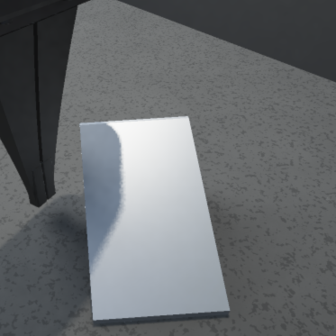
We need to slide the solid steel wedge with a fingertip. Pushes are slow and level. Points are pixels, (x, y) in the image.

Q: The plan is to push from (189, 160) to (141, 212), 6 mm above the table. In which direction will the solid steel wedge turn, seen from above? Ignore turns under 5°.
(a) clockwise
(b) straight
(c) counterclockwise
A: b
